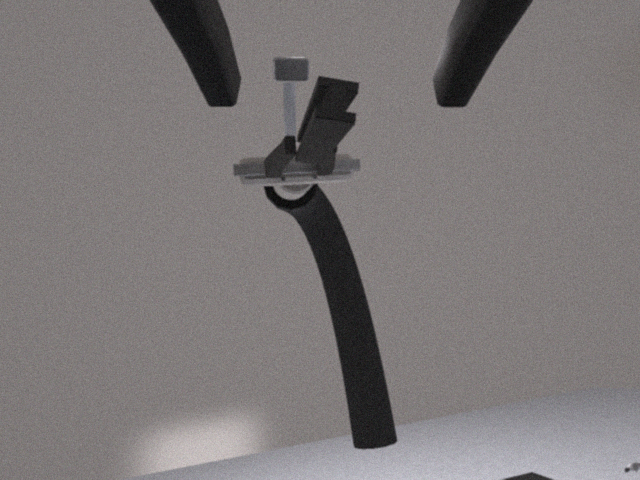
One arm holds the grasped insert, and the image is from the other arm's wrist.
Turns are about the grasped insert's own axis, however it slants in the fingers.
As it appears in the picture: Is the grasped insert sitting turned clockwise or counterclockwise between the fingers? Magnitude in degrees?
clockwise, 10°
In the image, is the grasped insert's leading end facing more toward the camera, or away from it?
toward
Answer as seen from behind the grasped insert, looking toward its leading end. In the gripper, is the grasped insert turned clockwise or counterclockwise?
counterclockwise
